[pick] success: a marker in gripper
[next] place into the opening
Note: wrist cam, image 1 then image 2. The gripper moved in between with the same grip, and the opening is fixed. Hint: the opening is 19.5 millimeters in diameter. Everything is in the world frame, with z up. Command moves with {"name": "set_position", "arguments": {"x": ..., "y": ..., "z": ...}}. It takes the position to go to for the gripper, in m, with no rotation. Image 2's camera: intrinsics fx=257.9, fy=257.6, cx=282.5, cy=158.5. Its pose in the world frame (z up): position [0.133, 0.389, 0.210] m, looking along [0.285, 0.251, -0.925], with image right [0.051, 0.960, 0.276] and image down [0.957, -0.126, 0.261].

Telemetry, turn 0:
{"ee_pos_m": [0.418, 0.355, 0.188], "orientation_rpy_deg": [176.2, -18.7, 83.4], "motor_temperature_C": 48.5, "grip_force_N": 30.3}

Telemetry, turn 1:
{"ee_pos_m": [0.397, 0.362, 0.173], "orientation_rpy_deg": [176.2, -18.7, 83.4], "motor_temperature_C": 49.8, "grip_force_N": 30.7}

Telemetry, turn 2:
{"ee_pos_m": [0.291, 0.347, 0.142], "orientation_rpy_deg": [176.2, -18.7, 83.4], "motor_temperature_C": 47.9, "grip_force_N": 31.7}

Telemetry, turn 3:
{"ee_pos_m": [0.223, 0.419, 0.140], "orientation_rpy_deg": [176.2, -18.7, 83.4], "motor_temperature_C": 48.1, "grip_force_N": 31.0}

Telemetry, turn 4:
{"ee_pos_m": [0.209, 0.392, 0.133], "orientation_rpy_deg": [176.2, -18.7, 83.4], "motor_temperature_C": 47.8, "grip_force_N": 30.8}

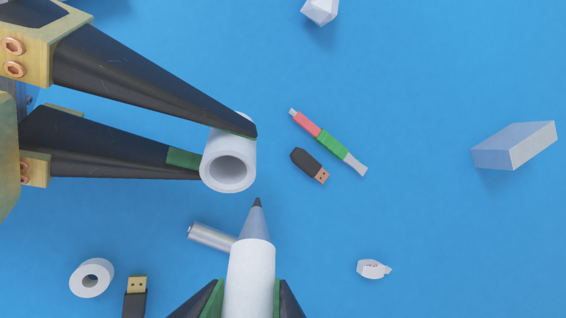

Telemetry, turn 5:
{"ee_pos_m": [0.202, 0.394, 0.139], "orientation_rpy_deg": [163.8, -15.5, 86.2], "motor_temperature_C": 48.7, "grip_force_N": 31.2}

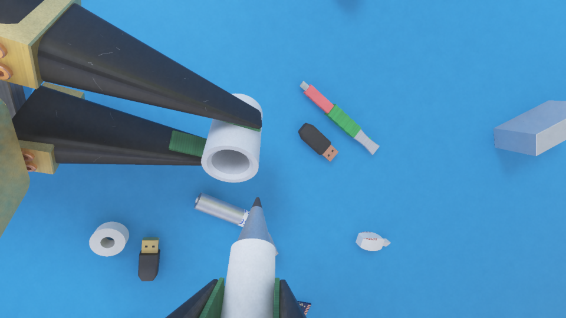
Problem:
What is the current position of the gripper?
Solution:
[0.202, 0.394, 0.139]

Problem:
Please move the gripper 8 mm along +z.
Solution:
{"name": "set_position", "arguments": {"x": 0.202, "y": 0.394, "z": 0.147}}

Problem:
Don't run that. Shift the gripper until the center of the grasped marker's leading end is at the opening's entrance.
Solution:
{"name": "set_position", "arguments": {"x": 0.191, "y": 0.385, "z": 0.118}}

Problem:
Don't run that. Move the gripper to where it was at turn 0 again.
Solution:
{"name": "set_position", "arguments": {"x": 0.418, "y": 0.355, "z": 0.188}}
